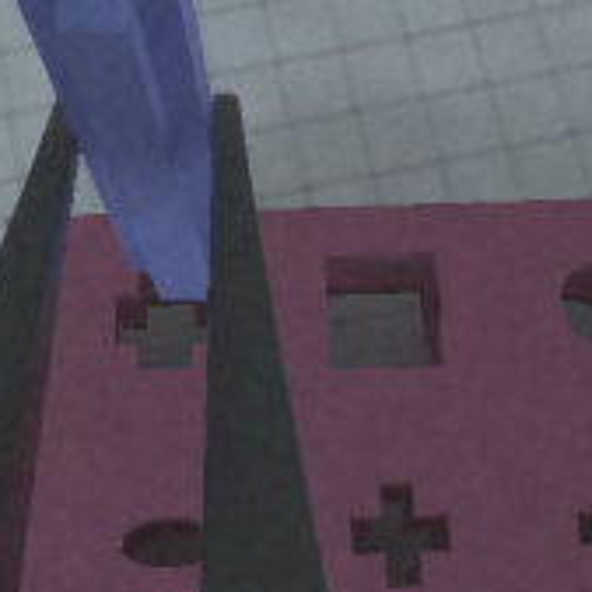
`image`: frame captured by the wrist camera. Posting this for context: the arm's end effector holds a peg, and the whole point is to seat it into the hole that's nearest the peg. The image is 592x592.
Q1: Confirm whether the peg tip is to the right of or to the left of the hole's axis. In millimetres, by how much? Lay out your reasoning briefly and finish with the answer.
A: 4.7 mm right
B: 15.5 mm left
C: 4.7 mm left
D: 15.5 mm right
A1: Lower end at x=185, y=248, hole at x=165, y=317
Gap along the axis ≈ 43.3 mm
Pushed straight in, it lands at x=191, y=316
Its miss has a component of 26.4 px to the right
Scale that way ≈ 5.61 px/mm
Offset = 26.4 / 5.61 = 4.7 mm
So: A
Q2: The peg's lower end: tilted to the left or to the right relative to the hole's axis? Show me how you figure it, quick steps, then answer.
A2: Lower end at x=185, y=248
50 mm back along its center line: x=150, y=136
If it were straight, that would be at x=174, y=139
The difference has a component of 23.7 px to the left
At about 7.86 px/mm, that's 23.7 / 7.86 = 3.0 mm
Its tail end leans asin(3.0 / 50) = 3° that way, so its lower end points to the right
So: Right
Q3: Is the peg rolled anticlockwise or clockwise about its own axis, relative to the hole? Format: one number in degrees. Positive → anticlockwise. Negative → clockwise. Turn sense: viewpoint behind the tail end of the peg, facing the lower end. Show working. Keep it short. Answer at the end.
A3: Across its lower end, its midline runs from x=137, y=249 to x=232, y=247
Matched to the hole, that would run from x=137, y=250 to x=232, y=246
So it's rolled about 2° clockwise
So: -2
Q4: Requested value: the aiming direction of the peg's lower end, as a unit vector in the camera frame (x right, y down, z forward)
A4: [0.06, 0.45, 0.89]
